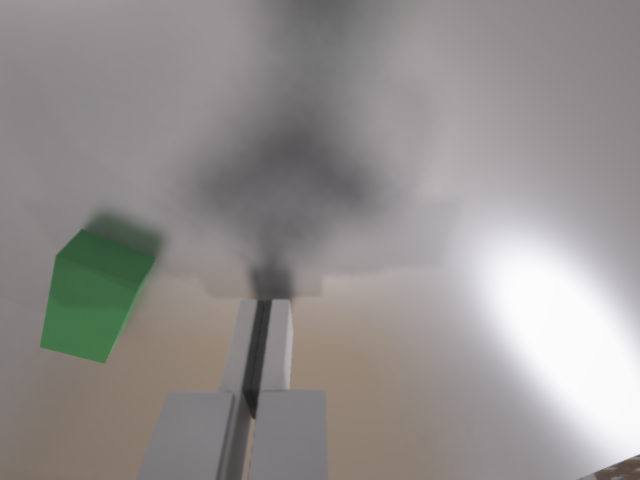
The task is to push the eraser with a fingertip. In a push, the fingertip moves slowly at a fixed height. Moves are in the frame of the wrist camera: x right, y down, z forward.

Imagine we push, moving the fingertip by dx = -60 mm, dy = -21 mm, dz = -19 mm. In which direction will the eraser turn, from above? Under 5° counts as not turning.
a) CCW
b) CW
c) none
a

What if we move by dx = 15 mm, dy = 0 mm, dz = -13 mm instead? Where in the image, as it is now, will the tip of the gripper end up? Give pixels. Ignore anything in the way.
[309, 327]
